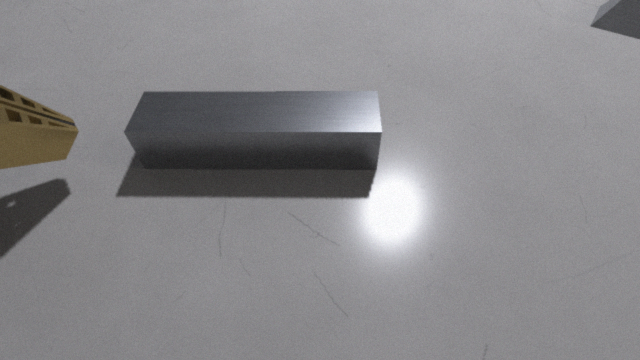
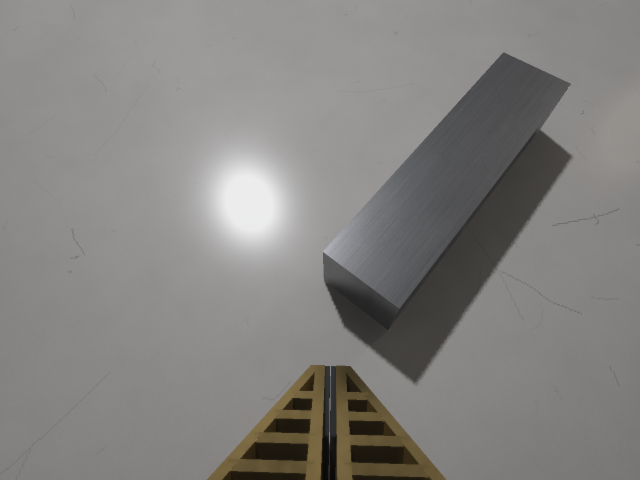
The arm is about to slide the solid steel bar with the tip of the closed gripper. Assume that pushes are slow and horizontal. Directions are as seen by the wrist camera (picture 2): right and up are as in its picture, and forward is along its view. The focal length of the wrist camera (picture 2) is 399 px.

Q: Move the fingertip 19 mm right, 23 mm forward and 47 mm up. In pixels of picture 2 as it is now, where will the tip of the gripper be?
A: (381, 229)

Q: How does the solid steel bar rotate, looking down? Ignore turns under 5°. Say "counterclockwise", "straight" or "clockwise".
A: clockwise
